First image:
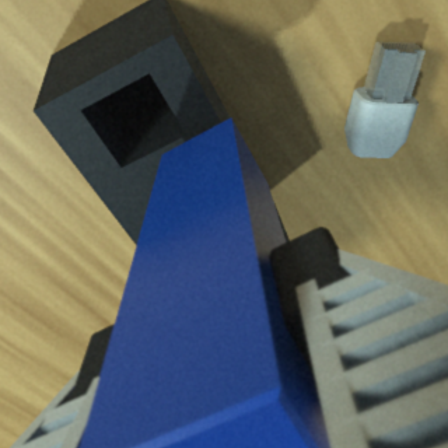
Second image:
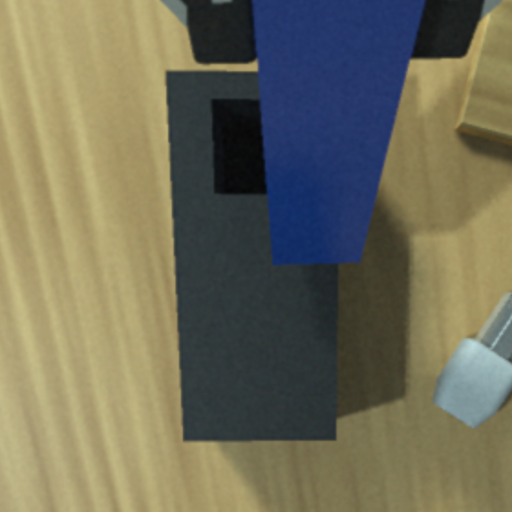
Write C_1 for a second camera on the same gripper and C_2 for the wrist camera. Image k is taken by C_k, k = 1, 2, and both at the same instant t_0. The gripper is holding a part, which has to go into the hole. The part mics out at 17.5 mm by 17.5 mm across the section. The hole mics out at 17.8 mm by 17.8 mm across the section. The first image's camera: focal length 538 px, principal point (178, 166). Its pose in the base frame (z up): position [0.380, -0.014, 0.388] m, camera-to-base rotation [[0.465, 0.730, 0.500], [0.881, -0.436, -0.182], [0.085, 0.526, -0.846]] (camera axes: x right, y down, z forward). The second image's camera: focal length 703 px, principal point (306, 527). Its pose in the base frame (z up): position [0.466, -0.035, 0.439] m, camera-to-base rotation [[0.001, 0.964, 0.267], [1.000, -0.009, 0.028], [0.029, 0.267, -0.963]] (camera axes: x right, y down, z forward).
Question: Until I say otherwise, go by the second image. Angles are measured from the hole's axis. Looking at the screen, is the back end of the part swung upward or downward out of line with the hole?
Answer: upward
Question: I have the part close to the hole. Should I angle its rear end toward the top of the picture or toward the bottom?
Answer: Bottom
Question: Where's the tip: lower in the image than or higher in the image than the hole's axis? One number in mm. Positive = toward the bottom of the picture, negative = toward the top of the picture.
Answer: 15.3
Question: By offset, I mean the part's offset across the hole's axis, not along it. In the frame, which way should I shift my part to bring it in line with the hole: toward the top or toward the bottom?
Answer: top
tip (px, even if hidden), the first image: (215, 168)
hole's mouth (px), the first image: (134, 123)
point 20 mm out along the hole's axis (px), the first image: (136, 169)
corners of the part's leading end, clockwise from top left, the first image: (165, 154), (230, 120), (264, 182), (200, 214)
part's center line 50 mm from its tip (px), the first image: (219, 283)
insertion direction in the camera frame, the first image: [-0.09, -0.53, 0.85]
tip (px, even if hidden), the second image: (314, 221)
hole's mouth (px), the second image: (255, 147)
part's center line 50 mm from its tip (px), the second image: (326, 51)
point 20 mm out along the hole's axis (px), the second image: (251, 119)
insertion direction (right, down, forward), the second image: [-0.03, -0.27, 0.96]
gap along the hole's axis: 8.4 mm
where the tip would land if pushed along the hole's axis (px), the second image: (313, 227)
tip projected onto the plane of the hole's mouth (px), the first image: (210, 150)
